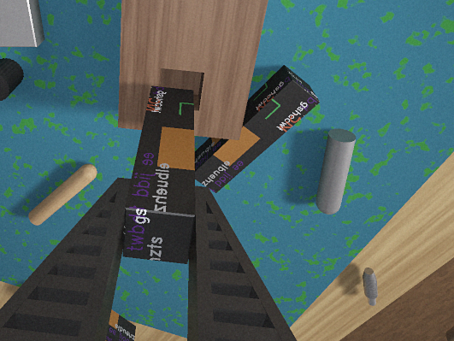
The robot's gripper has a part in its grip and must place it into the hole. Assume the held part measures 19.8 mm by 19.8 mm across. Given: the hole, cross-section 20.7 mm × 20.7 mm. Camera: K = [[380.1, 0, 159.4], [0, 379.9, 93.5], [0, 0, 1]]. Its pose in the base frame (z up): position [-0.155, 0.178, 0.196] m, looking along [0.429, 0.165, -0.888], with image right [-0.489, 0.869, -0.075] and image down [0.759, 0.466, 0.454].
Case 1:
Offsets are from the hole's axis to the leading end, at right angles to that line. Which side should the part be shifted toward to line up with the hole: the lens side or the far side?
the lens side
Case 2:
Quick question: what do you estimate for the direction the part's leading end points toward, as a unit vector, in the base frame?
[0.01, 0.00, -1.00]
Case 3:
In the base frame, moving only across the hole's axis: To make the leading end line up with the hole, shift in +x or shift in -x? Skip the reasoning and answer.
-x
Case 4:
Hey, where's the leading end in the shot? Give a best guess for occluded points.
[170, 106]
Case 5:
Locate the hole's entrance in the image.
[180, 90]
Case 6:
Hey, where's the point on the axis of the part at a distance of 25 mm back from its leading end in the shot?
[167, 134]
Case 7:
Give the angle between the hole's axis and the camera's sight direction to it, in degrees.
26°
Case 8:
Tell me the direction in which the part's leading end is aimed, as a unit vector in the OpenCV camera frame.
[0.07, -0.45, 0.89]
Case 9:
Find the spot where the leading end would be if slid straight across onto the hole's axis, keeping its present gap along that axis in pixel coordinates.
[179, 94]
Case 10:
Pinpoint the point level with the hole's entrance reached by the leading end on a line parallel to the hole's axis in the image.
[171, 101]
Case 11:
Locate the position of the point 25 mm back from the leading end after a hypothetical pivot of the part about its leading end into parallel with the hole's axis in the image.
[167, 134]
